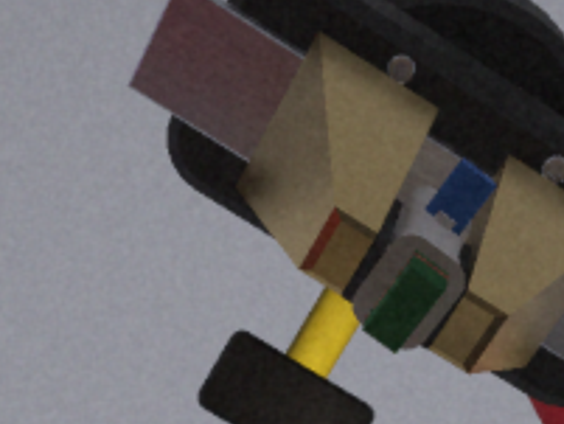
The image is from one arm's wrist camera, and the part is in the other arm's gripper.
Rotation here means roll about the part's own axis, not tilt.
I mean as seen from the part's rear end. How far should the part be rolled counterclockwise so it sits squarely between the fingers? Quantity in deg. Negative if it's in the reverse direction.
-5
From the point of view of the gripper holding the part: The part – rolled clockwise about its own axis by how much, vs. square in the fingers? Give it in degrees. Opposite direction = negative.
-5
